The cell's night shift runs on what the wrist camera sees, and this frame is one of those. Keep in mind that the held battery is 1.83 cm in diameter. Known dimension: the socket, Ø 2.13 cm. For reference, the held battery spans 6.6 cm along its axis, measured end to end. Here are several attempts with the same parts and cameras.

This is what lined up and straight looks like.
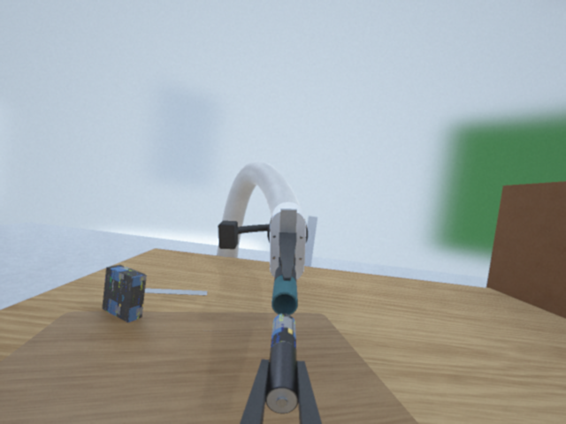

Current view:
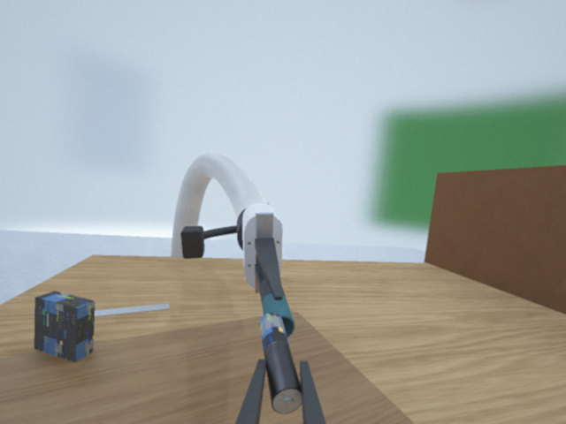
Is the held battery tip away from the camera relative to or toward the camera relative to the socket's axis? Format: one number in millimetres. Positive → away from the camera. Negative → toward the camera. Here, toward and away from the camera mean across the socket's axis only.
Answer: -12.6

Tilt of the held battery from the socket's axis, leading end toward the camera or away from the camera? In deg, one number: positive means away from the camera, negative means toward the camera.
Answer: 1

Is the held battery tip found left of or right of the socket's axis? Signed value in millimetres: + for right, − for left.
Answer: -6.9

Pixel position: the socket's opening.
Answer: (280, 328)

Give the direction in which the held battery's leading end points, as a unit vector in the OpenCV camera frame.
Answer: [-0.19, -0.23, 0.95]

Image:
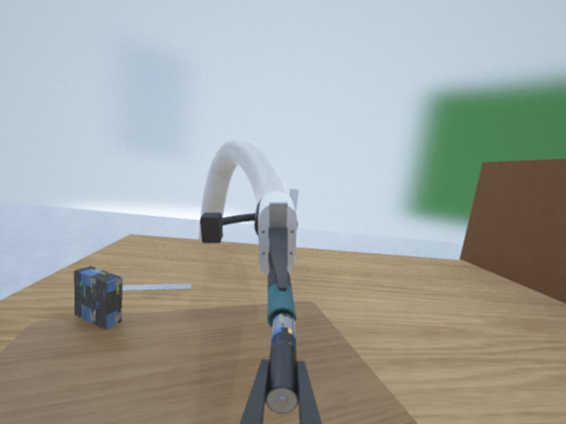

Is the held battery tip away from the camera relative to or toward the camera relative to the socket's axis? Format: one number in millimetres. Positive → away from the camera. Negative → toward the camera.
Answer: -3.3

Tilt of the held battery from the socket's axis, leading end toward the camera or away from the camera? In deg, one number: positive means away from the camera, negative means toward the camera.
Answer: 7

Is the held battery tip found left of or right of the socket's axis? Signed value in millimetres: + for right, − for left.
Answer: 1.5

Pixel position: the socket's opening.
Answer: (281, 319)

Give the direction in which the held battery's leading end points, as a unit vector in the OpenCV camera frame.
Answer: [0.02, -0.20, 0.98]

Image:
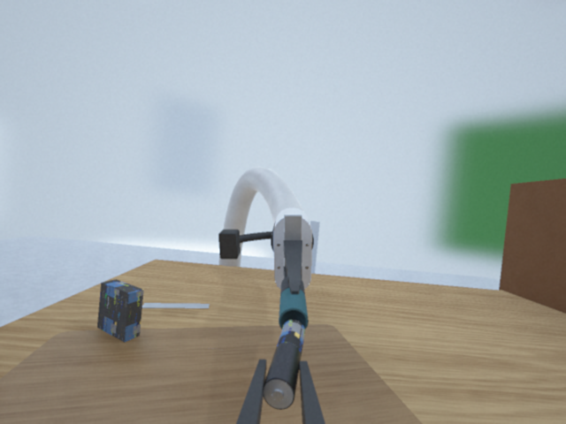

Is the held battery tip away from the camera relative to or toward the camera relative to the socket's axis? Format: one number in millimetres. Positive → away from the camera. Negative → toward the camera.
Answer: 5.1

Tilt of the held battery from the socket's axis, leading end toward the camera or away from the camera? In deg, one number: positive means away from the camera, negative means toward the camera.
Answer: 7

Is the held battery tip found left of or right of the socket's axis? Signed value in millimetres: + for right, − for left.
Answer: 0.1

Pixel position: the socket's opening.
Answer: (293, 321)

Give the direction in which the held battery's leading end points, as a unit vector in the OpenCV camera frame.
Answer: [0.18, -0.05, 0.98]

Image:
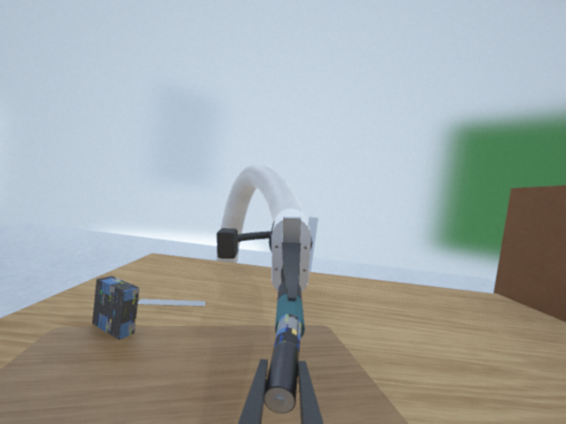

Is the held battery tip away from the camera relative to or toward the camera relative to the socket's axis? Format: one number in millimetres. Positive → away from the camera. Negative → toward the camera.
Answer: -6.1

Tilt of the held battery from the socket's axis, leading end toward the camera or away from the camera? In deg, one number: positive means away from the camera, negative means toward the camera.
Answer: 0

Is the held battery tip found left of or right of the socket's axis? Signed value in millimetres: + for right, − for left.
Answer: 0.2

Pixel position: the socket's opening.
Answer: (289, 329)

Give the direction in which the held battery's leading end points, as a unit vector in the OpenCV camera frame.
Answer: [0.12, -0.20, 0.97]

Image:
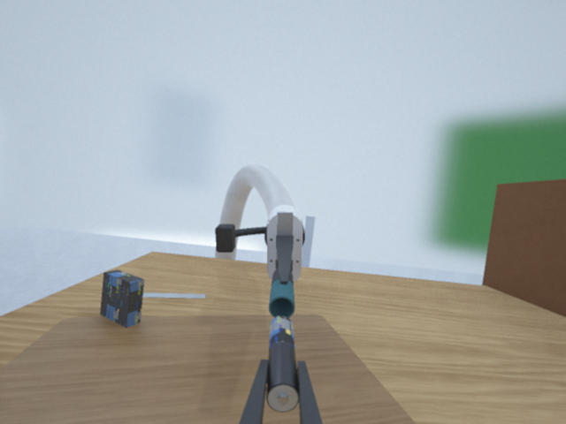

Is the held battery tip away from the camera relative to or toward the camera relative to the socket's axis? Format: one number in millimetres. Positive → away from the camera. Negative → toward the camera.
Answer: -2.8

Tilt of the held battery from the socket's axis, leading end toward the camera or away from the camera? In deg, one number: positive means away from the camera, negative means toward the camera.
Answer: 3

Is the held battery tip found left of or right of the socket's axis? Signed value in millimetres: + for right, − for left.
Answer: 0.1

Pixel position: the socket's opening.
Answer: (281, 308)

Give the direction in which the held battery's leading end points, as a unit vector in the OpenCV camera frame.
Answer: [-0.02, -0.14, 0.99]

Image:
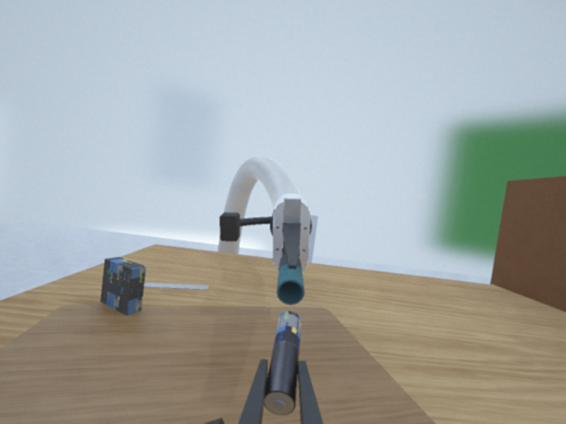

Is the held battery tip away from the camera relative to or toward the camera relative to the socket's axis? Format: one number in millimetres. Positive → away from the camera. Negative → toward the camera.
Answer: 12.8

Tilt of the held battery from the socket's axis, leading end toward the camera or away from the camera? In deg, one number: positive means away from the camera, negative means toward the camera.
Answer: -5

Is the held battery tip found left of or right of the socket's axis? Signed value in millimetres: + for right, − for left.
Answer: -0.7

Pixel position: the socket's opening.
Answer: (290, 292)

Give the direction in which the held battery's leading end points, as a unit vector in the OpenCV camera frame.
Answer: [0.12, -0.28, 0.95]
